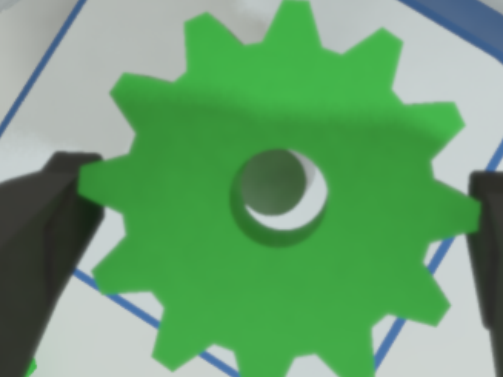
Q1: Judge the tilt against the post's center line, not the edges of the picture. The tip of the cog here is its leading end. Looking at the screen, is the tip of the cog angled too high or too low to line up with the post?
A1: Too high
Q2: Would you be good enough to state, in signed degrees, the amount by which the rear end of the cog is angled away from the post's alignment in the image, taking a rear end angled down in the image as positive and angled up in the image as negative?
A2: +2°
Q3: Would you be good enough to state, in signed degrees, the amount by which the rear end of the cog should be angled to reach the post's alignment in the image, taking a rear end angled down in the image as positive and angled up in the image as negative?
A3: -2°
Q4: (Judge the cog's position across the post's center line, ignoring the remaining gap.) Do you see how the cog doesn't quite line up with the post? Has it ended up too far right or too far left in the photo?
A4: It's ended up too far right.
